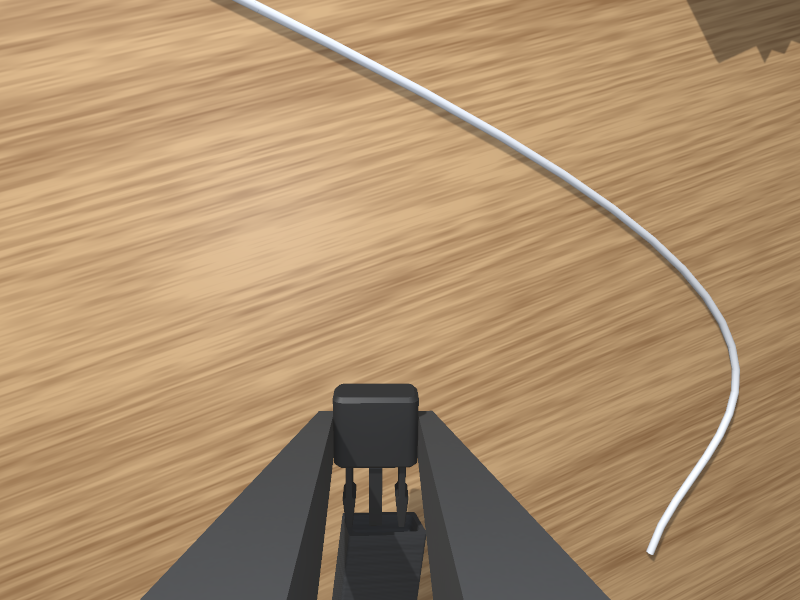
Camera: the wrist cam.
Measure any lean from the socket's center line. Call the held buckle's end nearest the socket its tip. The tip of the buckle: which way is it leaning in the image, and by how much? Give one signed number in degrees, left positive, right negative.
-6.2°

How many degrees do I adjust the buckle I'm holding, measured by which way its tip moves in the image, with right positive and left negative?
-6.2°

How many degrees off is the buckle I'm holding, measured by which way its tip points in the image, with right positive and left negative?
6.2°

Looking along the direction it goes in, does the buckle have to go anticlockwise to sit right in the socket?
Yes

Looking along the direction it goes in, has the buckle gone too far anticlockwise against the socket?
No

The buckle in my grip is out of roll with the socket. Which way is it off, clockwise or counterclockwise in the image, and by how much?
Clockwise, by 12.7°.

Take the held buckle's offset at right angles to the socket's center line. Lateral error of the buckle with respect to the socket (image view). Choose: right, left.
Left

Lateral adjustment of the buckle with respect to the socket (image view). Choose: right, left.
Right

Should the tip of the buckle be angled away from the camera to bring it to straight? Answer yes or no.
no

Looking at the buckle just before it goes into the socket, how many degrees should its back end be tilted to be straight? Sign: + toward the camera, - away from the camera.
-8.8°
